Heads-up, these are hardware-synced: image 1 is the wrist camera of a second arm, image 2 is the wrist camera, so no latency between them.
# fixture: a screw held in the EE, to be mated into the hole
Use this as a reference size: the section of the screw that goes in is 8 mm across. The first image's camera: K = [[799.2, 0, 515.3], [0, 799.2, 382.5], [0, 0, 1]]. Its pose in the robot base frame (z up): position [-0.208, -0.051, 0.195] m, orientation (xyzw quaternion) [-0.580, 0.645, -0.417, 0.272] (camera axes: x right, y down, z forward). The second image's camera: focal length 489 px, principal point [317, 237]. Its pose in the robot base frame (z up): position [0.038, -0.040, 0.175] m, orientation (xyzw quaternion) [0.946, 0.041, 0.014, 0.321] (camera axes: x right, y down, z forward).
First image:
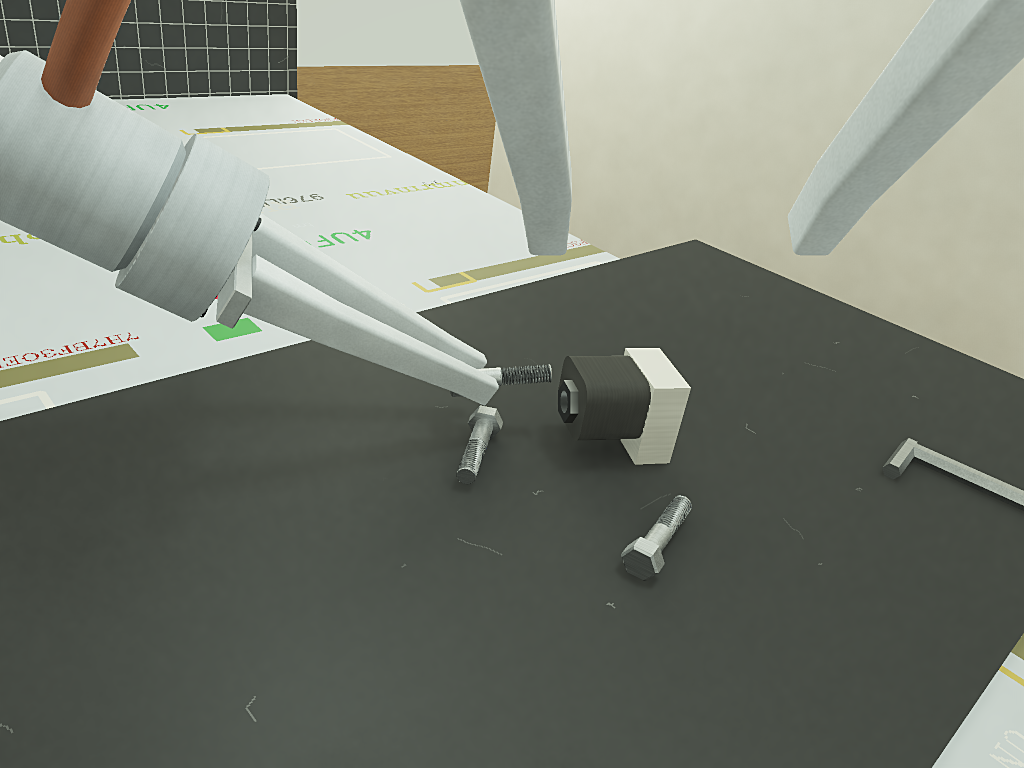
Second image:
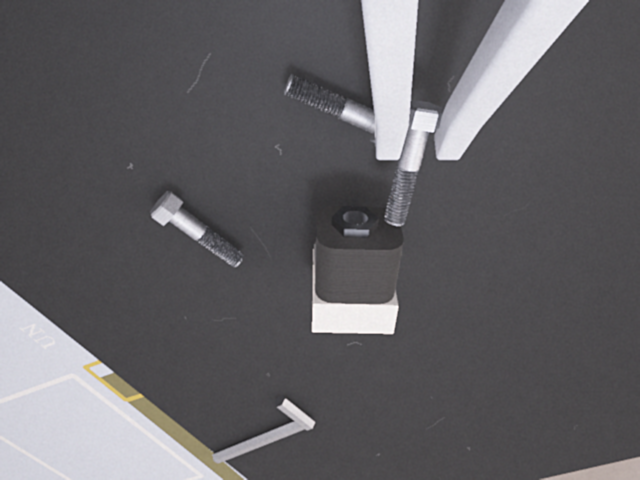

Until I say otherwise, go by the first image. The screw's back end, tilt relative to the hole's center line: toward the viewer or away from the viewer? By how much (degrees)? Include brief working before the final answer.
If it were straight, the screw would be seen about 72° from end-on
It's seen about 82° from end-on
Its back end leans 82 - 72 = 10° away from the viewer, so its tip points toward the viewer
Answer: away, 10°
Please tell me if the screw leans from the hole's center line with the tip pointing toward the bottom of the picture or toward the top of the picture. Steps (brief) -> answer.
Tip at [550, 373]
20 mm back along its center line: [503, 376]
If it were straight, that would be at [505, 373]
The difference has a component of 2.5 px toward the bottom of the picture
At about 2.37 px/mm, that's 2.5 / 2.37 = 1.1 mm
Its back end leans asin(1.1 / 20) = 3° that way, so its tip points toward the top of the picture
Answer: up
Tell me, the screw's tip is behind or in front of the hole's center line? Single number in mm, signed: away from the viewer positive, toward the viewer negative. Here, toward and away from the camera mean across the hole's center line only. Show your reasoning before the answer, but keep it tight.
The first image: tip at [550, 373], hole at [564, 401]
The second image: tip at [394, 220], hole at [355, 217]
Let g be the gap along the axis, d the offset away from the first image's camera, and s the offset downward in the first image
s ≈ -12.0 mm
In the first image it looks 5.5 mm out along the axis: 0.94 g + 0.33 d + 0.01 s = 5.5
In the second image it looks 14.4 mm across the axis (right is positive): 0.78 d - 0.62 s = 14.4
Solving: g = 2.8 mm, d = 8.9 mm
Answer: 8.9
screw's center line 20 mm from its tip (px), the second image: [407, 170]
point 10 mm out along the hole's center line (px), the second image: [357, 195]
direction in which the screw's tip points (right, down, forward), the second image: [-0.15, 0.86, 0.49]
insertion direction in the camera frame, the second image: [-0.03, 0.79, 0.61]
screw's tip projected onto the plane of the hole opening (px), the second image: [393, 226]
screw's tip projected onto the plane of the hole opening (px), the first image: [556, 373]
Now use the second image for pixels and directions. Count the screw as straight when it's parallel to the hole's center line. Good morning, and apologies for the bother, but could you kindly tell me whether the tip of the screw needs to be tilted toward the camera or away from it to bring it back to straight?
Away
